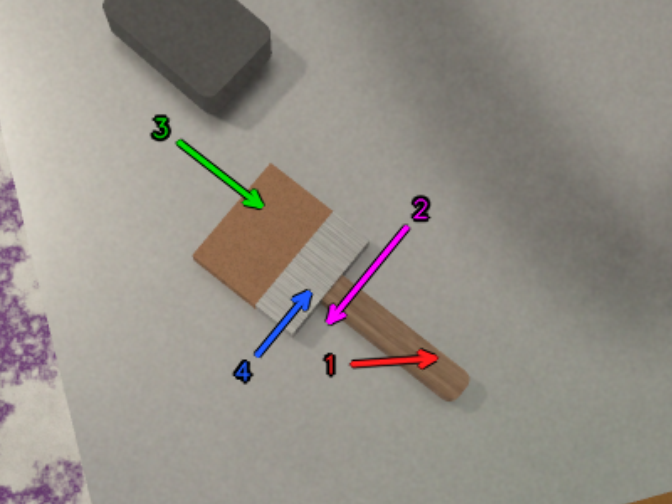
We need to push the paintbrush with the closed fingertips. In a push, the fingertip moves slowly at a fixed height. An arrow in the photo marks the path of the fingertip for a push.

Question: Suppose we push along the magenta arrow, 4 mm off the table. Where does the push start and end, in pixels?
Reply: From [406, 227] to [329, 321]

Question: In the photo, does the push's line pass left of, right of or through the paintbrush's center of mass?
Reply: Right of it

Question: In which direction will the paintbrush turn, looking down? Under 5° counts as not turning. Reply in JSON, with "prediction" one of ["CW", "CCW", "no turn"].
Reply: {"prediction": "CW"}
